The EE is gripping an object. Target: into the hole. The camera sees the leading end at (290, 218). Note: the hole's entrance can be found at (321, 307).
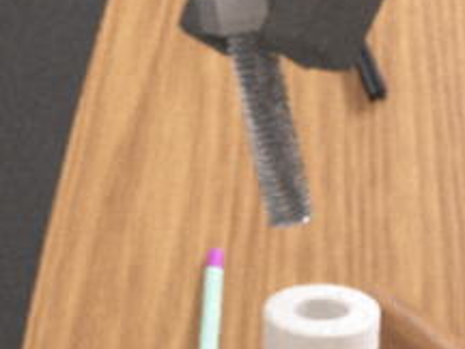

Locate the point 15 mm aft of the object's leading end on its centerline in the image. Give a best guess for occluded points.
(265, 106)

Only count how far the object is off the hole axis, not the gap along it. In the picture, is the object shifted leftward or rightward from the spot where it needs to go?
It's shifted leftward.

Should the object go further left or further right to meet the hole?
right

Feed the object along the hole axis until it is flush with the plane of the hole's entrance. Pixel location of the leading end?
(289, 287)

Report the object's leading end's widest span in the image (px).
46

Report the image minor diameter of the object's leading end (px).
19

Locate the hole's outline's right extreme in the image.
(350, 307)

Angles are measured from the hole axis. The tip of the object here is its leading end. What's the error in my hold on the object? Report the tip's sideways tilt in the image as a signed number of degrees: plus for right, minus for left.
12°

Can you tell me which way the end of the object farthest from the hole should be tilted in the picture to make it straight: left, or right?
Right

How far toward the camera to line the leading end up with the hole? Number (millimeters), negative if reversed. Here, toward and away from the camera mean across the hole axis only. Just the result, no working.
+5.6

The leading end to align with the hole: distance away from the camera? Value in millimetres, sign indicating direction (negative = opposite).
-5.6

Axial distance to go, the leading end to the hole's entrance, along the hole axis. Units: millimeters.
9.6 mm

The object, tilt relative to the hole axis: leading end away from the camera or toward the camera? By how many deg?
7° away

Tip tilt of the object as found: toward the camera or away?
As found, the tip is tilted 7° away from the camera.

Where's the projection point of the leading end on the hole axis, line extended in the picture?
(323, 234)
